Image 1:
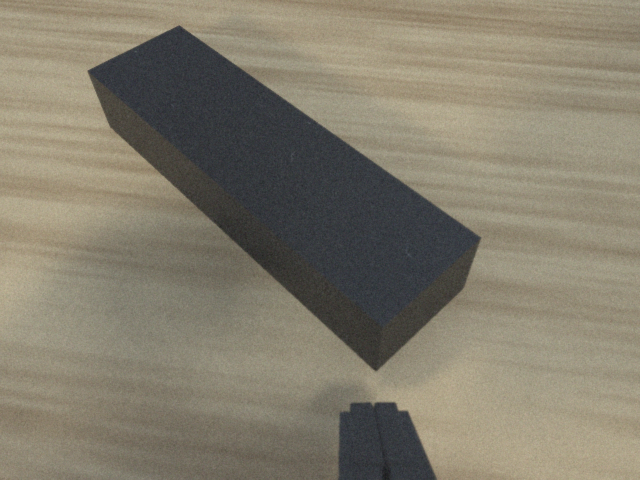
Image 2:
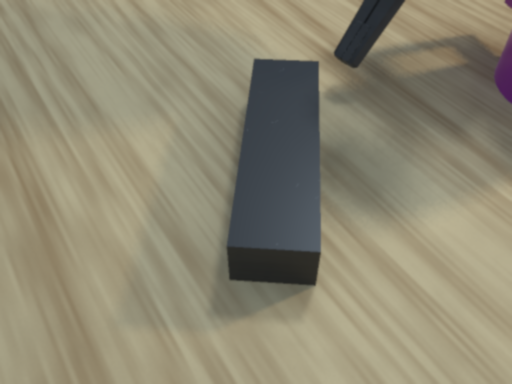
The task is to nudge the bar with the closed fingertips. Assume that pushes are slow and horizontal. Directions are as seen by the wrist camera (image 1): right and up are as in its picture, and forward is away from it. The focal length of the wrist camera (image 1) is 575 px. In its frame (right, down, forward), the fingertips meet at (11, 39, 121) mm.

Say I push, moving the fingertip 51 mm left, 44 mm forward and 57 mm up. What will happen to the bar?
It slides along with almost no turn.

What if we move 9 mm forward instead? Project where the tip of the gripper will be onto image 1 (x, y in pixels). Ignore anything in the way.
(369, 412)

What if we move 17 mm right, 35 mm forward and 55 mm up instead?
(425, 180)

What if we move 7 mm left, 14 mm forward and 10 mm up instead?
(339, 364)
